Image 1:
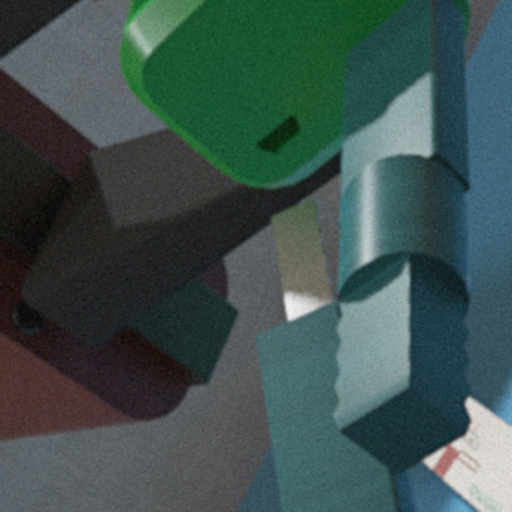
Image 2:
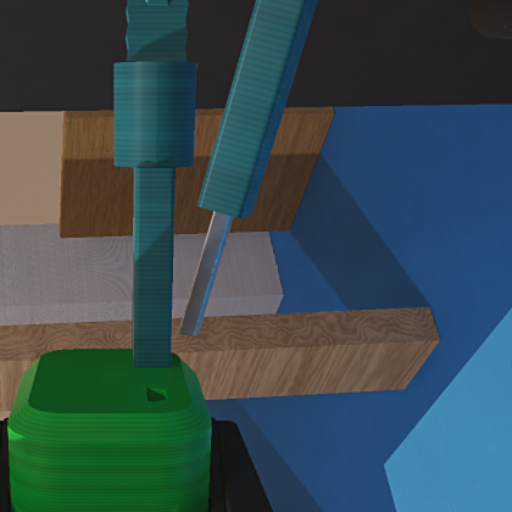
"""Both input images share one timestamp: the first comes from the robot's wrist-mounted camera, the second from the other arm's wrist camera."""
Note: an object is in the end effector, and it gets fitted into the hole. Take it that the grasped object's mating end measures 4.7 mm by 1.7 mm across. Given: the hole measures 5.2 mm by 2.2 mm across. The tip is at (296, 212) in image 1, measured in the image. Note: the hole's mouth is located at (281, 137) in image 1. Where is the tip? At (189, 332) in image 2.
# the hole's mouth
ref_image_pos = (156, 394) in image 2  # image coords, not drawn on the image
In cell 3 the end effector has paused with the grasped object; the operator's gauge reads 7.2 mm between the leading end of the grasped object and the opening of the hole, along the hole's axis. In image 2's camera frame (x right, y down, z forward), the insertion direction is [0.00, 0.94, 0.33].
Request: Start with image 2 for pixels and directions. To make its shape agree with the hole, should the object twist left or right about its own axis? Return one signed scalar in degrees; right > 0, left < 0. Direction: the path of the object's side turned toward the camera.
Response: 16
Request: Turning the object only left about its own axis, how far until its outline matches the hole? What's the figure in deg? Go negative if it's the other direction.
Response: -16
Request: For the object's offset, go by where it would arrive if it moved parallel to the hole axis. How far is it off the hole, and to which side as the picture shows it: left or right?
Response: 3.3 mm to the right
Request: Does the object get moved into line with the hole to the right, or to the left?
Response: left
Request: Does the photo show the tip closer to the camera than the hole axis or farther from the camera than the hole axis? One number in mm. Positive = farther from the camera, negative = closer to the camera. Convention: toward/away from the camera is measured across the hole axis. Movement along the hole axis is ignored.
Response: -0.6
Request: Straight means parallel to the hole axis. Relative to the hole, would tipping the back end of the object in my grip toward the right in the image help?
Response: No
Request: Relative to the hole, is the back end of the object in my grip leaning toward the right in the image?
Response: Yes
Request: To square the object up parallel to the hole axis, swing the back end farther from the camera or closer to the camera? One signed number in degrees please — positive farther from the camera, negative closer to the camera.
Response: -1
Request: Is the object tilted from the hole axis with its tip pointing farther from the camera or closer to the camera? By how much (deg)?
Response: Closer, 1 degree
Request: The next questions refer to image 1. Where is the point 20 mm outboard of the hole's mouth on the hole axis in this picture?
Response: (269, 278)
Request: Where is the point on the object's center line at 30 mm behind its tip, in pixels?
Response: (344, 486)
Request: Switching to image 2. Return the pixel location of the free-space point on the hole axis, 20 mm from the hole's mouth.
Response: (160, 209)
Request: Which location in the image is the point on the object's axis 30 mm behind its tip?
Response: (277, 38)
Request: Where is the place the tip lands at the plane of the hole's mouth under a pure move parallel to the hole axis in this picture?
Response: (187, 396)
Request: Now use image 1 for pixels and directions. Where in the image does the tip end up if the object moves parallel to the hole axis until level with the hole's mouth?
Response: (299, 164)
